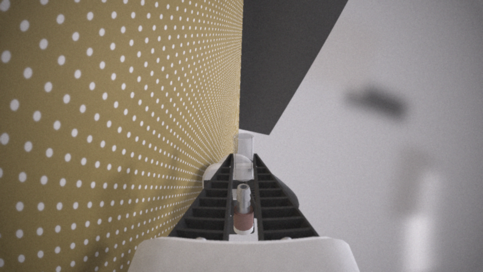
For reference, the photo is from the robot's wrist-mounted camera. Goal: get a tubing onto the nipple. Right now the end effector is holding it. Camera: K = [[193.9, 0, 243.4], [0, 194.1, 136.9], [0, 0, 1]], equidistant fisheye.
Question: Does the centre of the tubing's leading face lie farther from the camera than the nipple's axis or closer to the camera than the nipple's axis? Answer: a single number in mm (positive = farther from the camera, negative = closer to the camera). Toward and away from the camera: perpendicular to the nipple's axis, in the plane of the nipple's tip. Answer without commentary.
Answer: 0.0
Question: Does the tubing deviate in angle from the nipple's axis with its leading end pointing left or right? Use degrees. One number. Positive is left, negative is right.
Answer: 0
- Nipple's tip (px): (243, 186)
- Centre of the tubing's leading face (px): (243, 176)
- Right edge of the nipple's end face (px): (249, 186)
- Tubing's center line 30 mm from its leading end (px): (243, 143)
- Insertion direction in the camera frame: [0.00, 0.94, 0.34]
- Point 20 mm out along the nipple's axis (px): (243, 166)
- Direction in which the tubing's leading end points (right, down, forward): [0.00, 0.94, 0.34]
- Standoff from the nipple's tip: 10.7 mm
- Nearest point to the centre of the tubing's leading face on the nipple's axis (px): (243, 176)
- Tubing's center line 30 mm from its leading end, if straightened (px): (243, 143)
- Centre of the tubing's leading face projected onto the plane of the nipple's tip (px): (243, 186)
